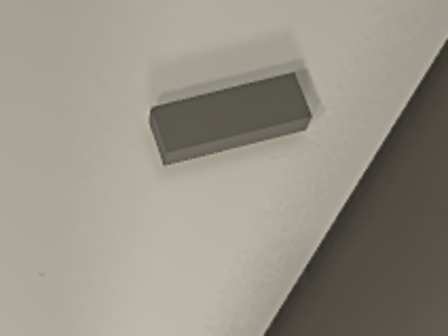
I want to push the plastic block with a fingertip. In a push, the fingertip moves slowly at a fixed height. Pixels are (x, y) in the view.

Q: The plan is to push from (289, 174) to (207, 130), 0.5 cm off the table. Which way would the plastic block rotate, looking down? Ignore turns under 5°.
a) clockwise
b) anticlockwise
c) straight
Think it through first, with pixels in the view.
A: In the view, it goes mostly left.
The center of mass is at (229, 118).
The push's line passes below the center of mass.
Pushing left, below the center of mass, turns it clockwise.
Answer: a
